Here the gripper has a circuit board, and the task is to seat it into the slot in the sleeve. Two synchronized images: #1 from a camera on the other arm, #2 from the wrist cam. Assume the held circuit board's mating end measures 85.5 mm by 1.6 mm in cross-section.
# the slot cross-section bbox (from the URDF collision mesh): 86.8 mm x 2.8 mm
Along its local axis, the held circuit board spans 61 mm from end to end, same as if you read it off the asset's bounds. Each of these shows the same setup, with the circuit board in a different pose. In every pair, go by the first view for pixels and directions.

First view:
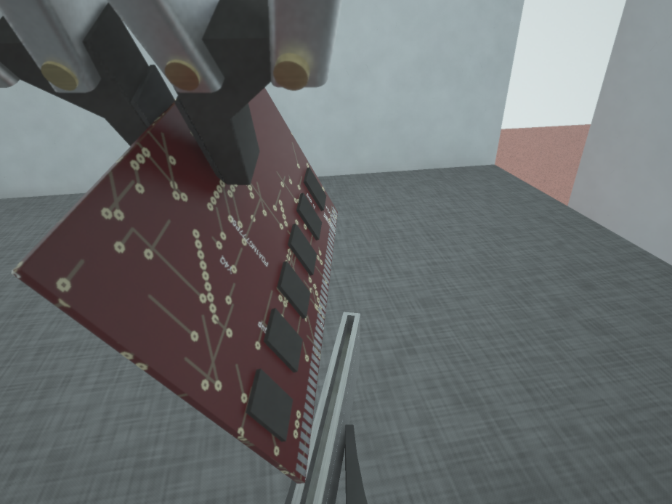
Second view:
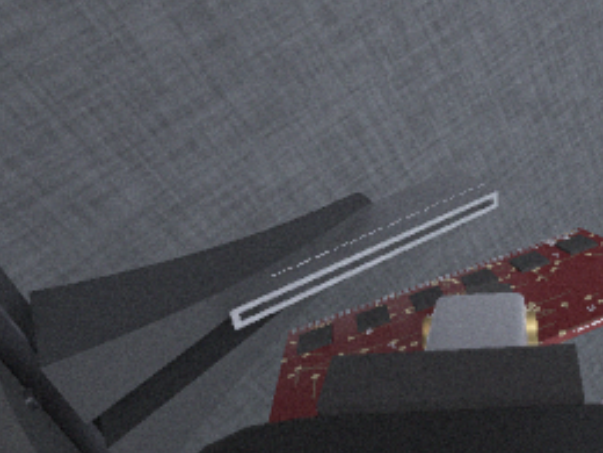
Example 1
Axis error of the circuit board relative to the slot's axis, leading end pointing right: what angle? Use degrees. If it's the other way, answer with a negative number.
+26

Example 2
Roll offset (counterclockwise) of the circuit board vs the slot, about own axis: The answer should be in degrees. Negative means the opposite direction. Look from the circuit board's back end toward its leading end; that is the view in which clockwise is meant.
+1

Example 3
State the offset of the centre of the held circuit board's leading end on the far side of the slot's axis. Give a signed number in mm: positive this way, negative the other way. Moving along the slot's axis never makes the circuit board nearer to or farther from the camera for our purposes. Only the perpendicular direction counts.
+6.7

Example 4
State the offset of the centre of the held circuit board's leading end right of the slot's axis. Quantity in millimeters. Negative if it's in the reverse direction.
-1.2

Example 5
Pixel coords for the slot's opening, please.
[330, 401]

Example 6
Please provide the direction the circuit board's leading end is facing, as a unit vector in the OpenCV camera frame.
[0.44, 0.69, 0.57]

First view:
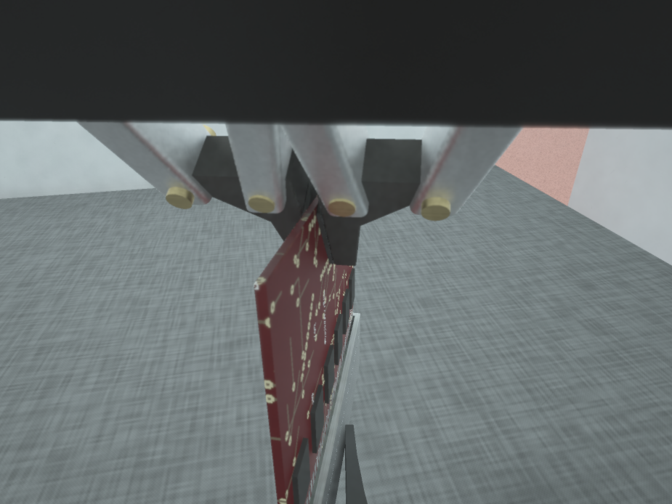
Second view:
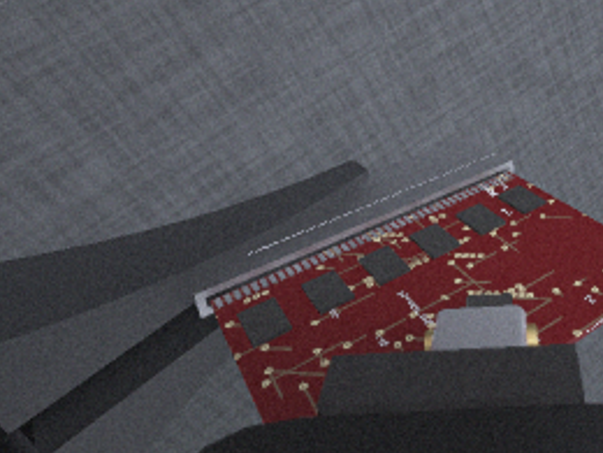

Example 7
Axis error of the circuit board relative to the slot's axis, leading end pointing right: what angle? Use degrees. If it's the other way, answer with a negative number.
0

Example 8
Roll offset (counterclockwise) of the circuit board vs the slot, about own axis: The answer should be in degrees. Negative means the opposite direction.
0

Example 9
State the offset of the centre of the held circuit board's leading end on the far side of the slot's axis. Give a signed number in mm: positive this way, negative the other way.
0.0

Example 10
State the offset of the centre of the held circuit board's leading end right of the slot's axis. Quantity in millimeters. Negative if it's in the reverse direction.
0.0

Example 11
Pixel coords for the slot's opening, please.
[330, 401]

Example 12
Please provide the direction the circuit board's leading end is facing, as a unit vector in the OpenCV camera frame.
[0.01, 0.91, 0.41]

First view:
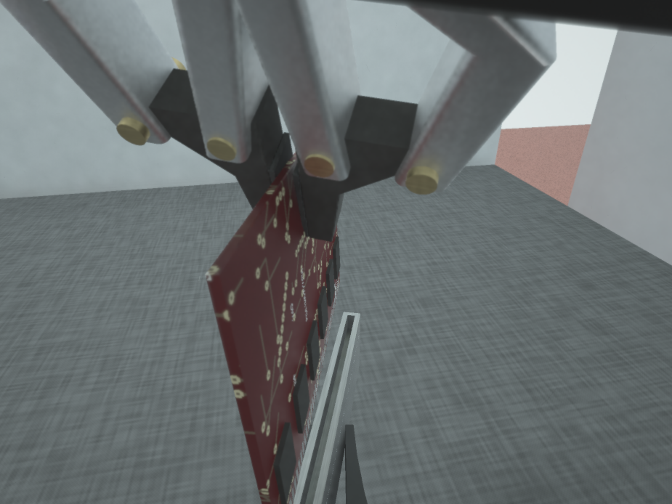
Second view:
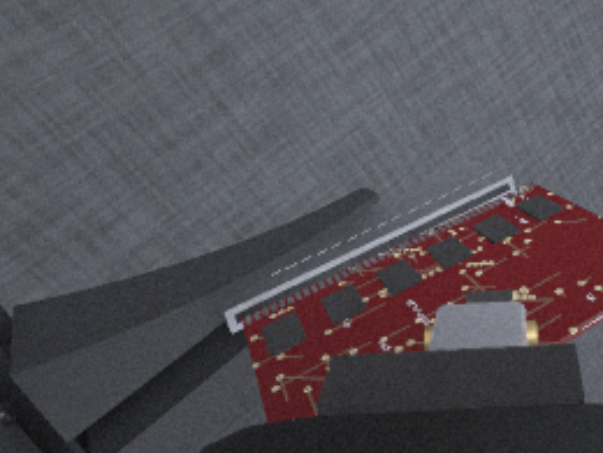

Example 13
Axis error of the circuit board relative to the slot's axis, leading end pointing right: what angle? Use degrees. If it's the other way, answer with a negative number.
+2

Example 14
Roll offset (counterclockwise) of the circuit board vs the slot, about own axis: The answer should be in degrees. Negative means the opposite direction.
+2

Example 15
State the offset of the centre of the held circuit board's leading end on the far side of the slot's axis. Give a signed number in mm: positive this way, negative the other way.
+0.8

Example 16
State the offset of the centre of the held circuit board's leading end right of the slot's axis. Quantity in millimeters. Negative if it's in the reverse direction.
-3.2

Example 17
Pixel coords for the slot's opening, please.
[330, 401]

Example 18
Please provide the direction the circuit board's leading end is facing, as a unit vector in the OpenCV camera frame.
[0.04, 0.87, 0.50]

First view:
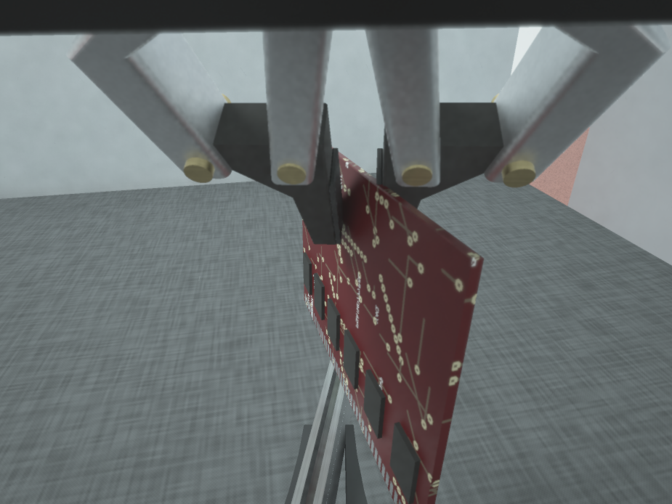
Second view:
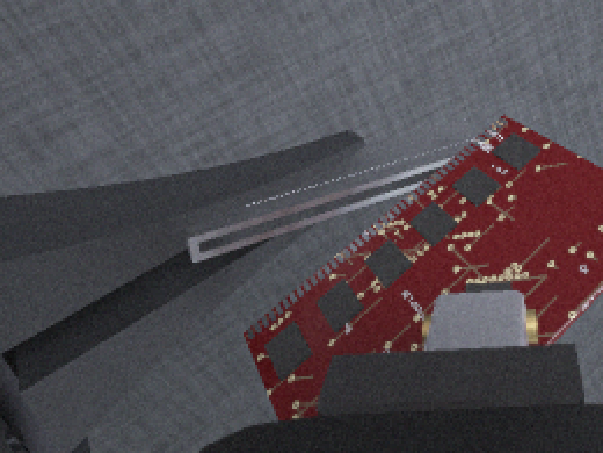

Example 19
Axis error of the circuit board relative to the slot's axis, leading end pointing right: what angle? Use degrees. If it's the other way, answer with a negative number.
-1

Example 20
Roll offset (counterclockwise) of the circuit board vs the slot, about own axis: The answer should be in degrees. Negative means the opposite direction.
+27

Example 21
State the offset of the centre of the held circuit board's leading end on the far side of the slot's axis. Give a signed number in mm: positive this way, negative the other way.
-0.8

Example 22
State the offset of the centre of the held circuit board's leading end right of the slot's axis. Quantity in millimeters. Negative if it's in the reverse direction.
+4.0

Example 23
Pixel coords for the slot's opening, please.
[330, 401]

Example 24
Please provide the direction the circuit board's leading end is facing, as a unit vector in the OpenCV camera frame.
[-0.02, 0.89, 0.45]
